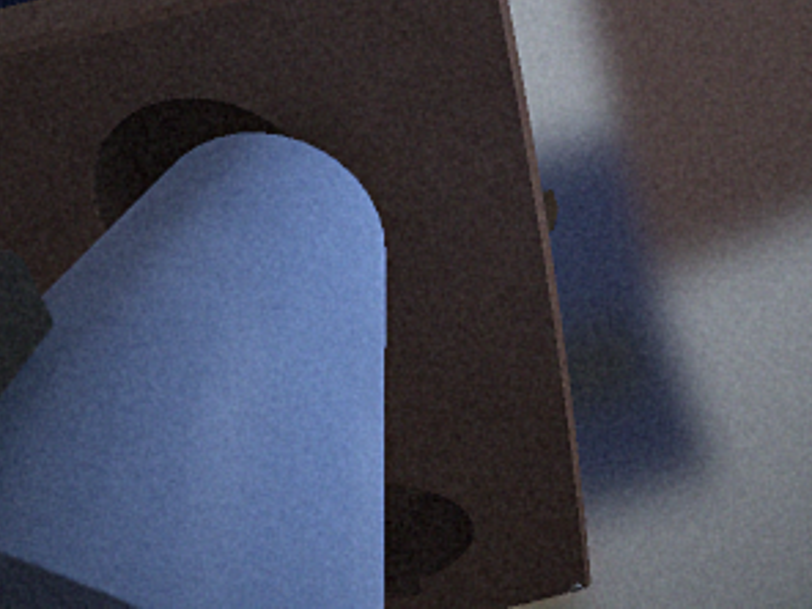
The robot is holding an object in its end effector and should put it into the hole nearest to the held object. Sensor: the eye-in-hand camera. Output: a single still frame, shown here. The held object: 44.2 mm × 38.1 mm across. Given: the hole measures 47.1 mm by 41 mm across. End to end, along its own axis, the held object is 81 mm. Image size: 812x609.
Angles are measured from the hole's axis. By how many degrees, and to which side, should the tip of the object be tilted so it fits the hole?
6.1° to the left

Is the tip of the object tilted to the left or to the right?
The tip is tilted to the right.

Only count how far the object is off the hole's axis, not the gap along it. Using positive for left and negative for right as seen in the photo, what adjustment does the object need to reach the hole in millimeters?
+10.8 mm

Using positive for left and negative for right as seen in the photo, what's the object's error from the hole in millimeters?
-10.8 mm

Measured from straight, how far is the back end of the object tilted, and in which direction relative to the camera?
8.5°, toward the camera

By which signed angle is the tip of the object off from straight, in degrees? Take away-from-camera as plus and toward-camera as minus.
+8.5°

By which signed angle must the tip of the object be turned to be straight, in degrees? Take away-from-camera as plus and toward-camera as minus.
-8.5°

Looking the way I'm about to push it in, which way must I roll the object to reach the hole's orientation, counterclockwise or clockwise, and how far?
Clockwise, 6.4°.

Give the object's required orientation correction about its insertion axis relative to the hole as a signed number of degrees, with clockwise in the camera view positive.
6.4°
